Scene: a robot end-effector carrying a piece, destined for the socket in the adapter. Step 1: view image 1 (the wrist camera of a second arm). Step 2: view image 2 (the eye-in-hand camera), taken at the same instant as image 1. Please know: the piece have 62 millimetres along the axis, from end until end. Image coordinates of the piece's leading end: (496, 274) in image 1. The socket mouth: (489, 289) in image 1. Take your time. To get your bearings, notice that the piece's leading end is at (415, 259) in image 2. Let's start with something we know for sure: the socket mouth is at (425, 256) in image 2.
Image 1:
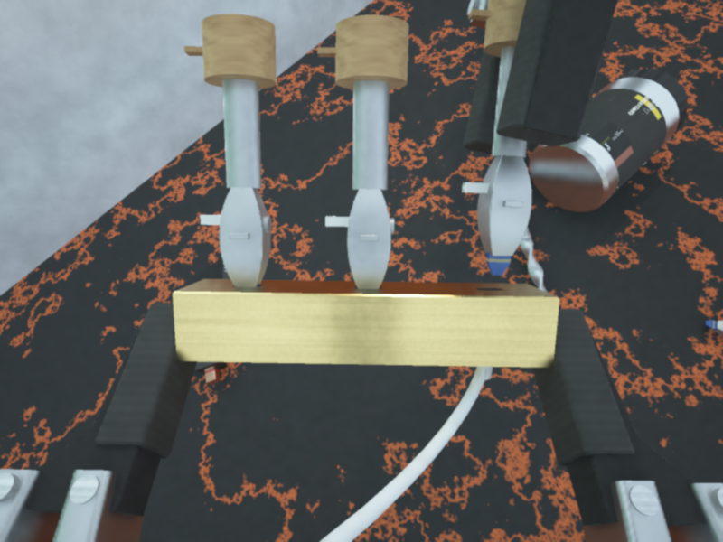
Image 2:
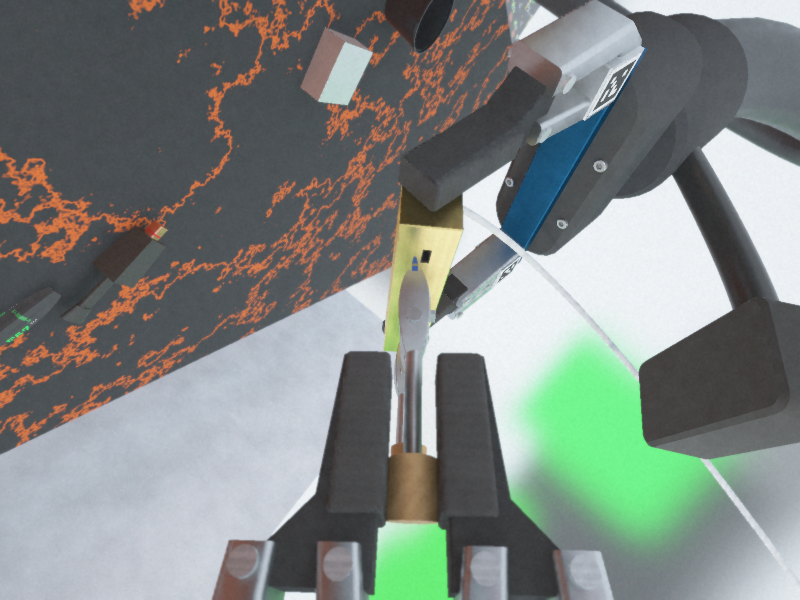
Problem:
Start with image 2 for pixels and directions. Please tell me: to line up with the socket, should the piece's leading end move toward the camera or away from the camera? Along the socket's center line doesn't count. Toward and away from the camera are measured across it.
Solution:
away
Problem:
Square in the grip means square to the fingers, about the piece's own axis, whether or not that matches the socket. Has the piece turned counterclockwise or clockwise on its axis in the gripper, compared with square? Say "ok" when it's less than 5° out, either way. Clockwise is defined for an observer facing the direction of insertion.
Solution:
ok
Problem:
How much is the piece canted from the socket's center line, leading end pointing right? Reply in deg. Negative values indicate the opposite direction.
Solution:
-1
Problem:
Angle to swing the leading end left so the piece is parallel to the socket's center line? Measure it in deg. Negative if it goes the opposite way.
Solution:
-1
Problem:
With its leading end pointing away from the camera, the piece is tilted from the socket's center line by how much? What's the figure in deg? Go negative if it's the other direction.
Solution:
1
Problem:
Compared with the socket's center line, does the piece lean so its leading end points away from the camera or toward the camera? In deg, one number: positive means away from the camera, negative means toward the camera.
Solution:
1
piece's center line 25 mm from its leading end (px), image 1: (507, 169)
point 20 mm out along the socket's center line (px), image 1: (495, 203)
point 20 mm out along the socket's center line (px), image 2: (424, 322)
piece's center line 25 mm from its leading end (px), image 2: (414, 345)
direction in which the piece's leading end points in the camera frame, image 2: [0.03, -0.87, 0.50]
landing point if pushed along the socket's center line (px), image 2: (415, 250)
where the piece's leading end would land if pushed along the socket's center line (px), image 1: (495, 286)
